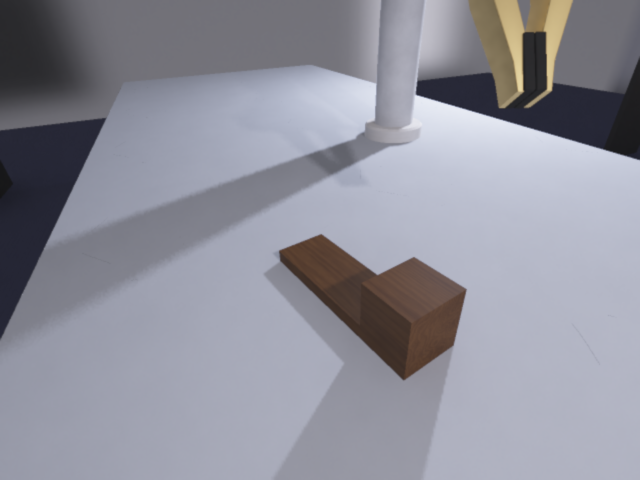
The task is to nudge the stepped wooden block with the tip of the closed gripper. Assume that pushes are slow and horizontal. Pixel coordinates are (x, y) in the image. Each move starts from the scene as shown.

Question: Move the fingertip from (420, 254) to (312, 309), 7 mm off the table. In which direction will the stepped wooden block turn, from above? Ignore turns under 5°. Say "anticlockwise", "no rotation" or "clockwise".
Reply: anticlockwise

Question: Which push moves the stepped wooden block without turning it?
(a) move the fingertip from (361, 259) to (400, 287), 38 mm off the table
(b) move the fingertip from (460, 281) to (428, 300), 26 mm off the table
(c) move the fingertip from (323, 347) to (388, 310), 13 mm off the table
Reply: (a)

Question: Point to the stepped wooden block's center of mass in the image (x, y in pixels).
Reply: (376, 298)
